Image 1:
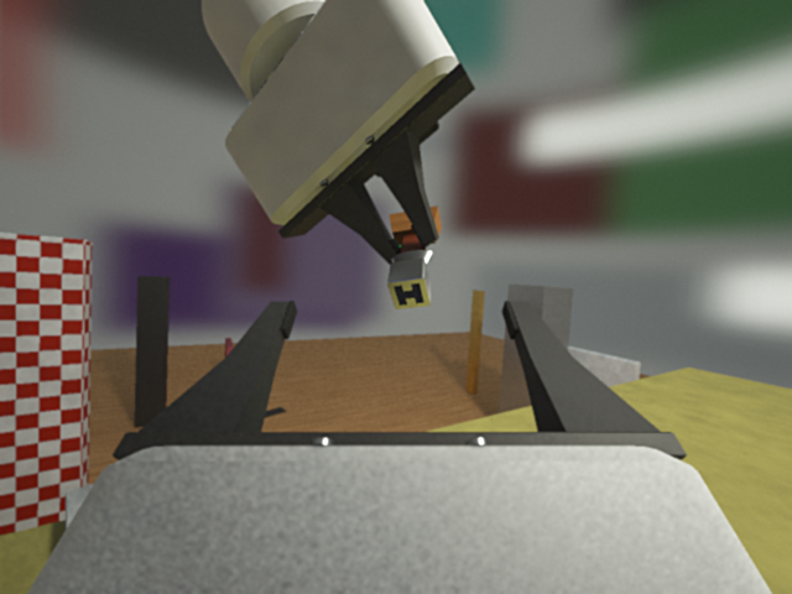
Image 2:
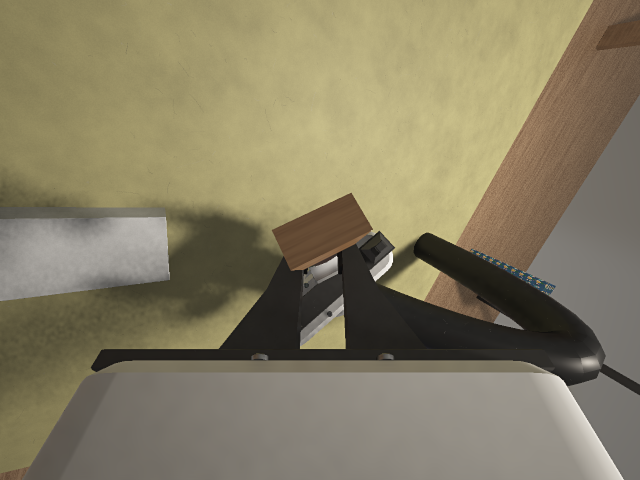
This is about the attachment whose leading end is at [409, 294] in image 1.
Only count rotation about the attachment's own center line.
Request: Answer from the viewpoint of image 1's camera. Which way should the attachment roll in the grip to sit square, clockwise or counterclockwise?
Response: Counterclockwise

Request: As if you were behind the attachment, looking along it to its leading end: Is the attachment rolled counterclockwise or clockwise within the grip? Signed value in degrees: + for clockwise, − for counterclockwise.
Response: -27

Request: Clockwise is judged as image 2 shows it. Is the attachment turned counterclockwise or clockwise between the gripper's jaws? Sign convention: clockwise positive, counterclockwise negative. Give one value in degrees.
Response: -27

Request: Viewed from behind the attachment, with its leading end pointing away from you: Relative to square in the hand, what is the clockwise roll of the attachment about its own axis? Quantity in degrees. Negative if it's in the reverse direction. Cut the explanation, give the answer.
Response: -27
